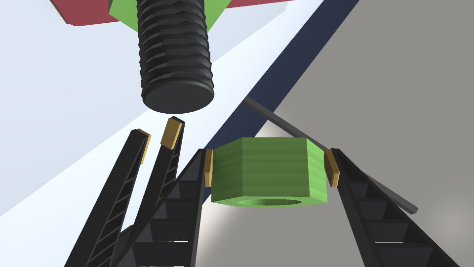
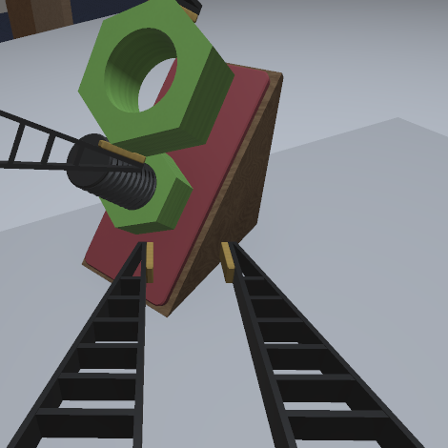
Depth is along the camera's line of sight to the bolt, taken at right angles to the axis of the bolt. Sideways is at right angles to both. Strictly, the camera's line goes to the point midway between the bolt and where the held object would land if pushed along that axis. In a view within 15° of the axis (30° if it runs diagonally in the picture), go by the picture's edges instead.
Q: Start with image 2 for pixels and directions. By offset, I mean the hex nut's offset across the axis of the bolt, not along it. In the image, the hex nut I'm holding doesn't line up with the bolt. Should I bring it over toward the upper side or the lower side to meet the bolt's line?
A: lower
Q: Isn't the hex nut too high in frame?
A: Yes
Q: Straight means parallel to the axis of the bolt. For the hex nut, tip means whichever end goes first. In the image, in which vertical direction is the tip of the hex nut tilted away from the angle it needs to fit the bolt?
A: Up
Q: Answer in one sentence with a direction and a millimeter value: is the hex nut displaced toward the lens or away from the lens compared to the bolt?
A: It is displaced 23.4 mm toward the lens.
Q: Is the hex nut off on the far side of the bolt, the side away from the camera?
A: No
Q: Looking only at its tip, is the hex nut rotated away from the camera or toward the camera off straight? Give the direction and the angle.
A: Away from the camera, 5°
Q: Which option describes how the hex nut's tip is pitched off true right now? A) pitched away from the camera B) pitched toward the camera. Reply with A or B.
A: A
